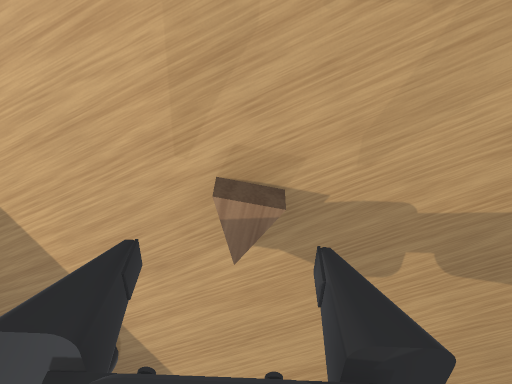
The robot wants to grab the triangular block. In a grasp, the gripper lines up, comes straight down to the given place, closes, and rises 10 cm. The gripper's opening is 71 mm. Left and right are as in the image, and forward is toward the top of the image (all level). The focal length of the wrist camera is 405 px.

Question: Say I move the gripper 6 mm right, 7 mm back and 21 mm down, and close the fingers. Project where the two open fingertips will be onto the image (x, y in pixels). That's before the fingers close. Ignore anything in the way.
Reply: (168, 232) and (323, 238)

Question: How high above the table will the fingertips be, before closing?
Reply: 10 mm

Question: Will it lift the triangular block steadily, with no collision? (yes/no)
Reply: yes

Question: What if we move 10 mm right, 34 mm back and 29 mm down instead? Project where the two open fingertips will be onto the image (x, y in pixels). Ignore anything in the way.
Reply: (184, 262) and (322, 267)

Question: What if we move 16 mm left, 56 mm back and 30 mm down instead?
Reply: (141, 289) and (271, 294)

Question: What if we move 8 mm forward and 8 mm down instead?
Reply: (142, 223) and (314, 230)
